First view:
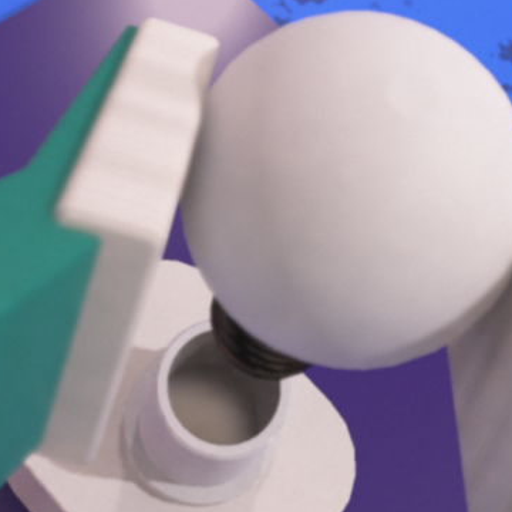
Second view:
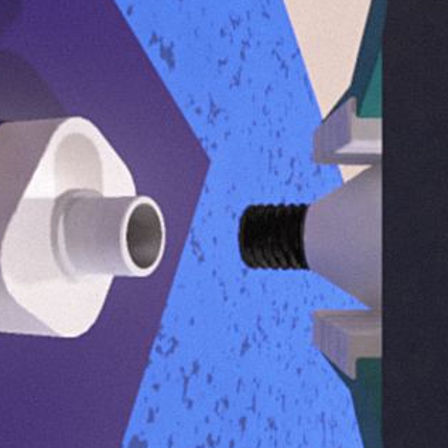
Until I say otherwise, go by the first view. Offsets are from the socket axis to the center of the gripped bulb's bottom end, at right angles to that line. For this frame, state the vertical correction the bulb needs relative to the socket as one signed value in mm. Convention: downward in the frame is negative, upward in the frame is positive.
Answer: +0.7 mm

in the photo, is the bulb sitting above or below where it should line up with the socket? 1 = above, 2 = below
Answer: 2

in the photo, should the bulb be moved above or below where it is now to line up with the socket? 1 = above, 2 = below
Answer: 1
